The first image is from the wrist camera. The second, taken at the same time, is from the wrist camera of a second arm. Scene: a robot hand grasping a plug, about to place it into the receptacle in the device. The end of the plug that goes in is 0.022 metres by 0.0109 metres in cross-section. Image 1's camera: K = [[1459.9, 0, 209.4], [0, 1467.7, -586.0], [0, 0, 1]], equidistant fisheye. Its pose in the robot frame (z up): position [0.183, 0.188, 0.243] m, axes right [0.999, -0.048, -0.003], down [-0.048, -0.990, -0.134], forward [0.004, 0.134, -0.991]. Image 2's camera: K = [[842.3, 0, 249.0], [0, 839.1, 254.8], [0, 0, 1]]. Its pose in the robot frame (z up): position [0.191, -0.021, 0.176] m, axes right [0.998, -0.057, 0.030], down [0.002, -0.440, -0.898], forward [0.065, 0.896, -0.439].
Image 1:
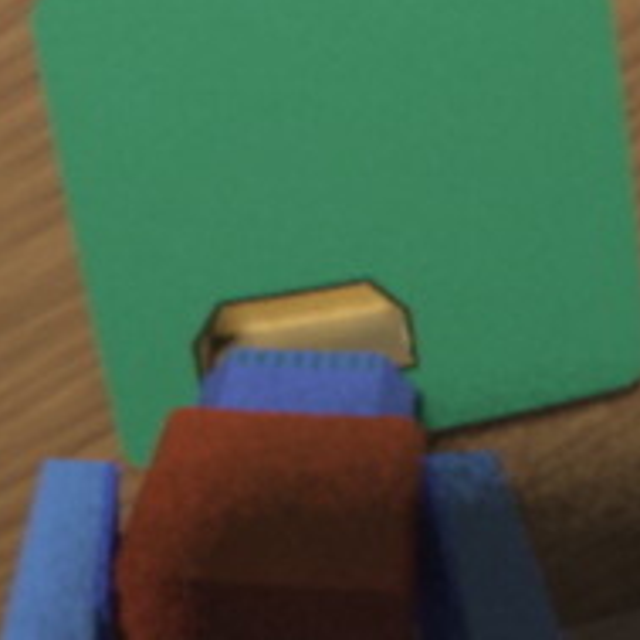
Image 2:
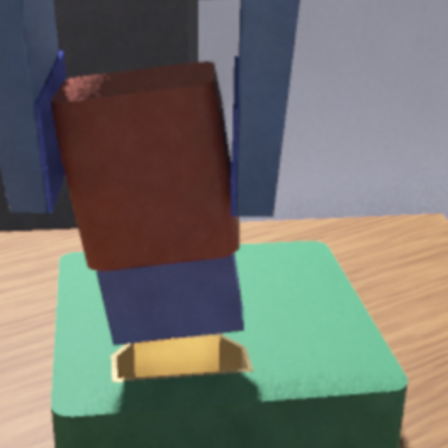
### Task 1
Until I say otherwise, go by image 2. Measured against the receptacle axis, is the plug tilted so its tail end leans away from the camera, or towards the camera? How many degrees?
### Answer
0.5° towards
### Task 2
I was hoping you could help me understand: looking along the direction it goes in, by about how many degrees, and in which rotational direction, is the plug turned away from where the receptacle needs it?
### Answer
9.0° clockwise
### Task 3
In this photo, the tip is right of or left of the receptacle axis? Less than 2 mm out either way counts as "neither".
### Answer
neither
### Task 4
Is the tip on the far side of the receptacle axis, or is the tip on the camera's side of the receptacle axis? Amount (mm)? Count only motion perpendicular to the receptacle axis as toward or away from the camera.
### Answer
2 mm to the camera's side
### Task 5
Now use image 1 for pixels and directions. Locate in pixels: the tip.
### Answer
(308, 392)
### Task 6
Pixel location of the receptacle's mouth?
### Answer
(302, 339)
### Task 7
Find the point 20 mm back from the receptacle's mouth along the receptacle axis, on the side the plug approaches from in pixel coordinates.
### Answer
(314, 430)
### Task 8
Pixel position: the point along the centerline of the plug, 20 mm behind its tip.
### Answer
(288, 495)
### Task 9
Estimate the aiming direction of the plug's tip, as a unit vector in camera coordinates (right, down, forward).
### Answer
[0.15, 0.11, 0.98]
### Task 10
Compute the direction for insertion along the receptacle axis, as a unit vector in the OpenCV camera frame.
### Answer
[0.00, 0.13, 0.99]
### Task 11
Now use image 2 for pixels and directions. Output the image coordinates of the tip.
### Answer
(180, 322)
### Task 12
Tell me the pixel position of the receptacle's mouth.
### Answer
(180, 355)
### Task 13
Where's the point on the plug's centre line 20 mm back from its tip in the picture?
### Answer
(160, 217)
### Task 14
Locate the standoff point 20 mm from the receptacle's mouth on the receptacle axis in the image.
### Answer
(179, 255)
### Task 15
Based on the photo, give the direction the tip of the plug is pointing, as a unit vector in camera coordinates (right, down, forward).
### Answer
[0.12, 0.88, 0.45]
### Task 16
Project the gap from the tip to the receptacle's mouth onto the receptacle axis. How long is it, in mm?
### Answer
8 mm
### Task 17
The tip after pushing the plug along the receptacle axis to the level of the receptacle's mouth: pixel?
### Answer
(180, 362)
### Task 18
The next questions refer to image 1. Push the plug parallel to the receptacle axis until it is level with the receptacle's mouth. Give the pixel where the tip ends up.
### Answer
(304, 356)
